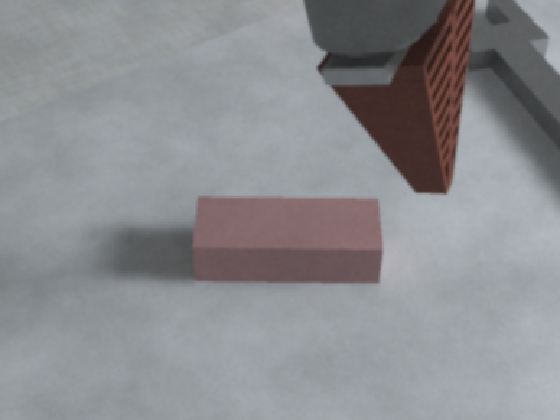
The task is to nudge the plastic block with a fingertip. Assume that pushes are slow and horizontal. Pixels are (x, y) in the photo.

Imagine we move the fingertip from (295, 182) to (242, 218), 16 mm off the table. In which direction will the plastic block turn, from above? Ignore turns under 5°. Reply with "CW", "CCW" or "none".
CCW
